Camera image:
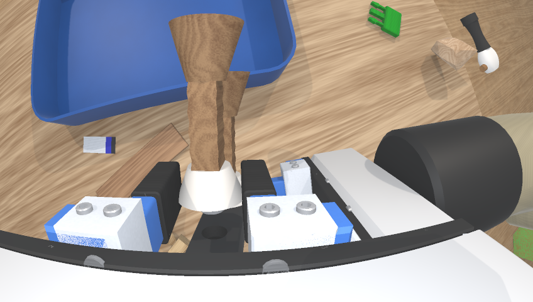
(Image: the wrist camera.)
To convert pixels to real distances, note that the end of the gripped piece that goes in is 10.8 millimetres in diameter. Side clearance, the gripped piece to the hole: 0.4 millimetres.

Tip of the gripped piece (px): [212, 208]
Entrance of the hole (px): [214, 232]
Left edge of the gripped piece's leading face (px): [200, 209]
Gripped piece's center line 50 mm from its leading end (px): [206, 88]
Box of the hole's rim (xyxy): [201, 225, 227, 239]
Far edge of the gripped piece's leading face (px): [211, 203]
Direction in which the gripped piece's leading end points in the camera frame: [-0.01, 0.97, 0.24]
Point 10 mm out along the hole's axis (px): [212, 212]
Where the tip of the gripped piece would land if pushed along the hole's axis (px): [214, 231]
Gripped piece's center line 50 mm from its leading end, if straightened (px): [206, 88]

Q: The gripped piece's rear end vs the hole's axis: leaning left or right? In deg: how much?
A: 0°
